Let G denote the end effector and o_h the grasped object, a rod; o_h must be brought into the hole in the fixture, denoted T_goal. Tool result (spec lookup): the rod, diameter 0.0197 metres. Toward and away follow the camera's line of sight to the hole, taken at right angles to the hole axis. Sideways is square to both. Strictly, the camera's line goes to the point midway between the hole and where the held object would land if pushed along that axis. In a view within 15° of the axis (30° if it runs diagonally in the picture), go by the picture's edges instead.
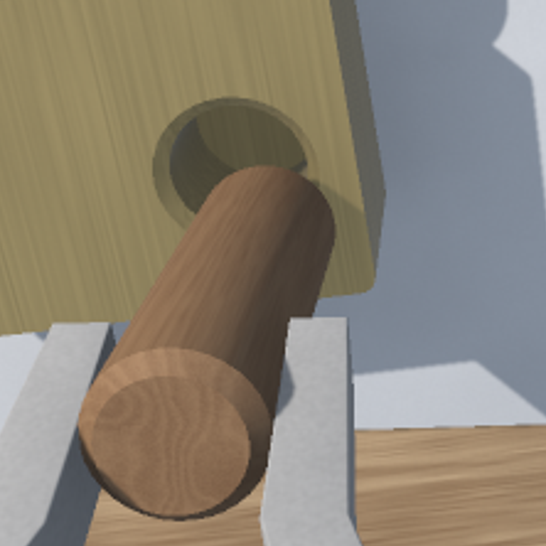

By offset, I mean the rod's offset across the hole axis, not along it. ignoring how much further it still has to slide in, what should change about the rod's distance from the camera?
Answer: make it closer

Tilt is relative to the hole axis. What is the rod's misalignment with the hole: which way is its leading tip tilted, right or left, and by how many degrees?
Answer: Right, 3 degrees

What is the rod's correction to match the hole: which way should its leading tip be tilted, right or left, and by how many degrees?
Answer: Left, 3 degrees

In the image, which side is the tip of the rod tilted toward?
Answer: Right

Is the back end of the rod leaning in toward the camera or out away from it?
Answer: toward

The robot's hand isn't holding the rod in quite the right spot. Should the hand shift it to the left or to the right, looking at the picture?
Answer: It should shift it to the left.

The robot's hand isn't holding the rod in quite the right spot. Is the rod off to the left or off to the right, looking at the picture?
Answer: It's off to the right.

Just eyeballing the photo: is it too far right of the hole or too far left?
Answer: It's too far right.
